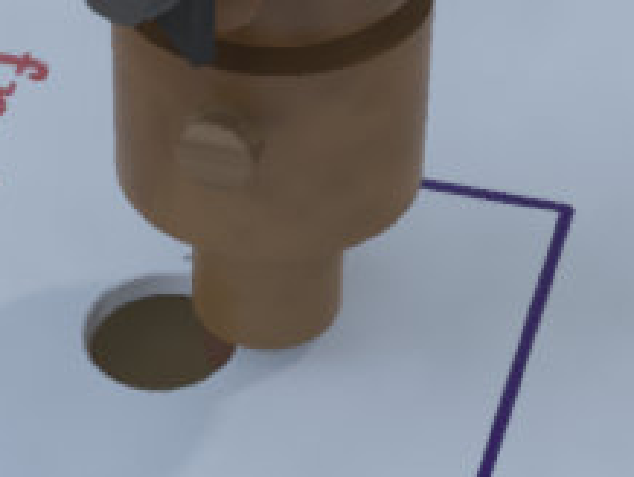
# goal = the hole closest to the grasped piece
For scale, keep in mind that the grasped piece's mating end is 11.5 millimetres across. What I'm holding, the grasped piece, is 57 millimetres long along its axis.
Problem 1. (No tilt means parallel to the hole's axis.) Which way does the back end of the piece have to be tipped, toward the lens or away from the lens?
Toward the lens

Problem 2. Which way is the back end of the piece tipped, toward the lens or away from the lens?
Away from the lens

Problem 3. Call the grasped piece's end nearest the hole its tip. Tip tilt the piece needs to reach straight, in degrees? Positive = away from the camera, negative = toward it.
+6.8°

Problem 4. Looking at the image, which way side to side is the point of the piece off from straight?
Left

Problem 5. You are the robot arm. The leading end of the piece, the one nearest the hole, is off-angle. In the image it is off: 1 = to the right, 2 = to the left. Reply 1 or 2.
2

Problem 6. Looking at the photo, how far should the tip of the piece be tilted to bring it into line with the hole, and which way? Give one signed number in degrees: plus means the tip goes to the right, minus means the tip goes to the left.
4.5°

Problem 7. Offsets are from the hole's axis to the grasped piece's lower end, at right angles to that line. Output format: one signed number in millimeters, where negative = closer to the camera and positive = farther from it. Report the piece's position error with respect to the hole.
0.8

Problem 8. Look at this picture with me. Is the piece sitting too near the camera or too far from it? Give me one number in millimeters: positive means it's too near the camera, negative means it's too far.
-0.8 mm

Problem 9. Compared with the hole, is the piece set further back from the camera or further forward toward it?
Further back

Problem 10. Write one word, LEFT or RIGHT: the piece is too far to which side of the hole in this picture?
RIGHT

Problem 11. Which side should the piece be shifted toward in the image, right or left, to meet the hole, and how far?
Left, 8.1 mm
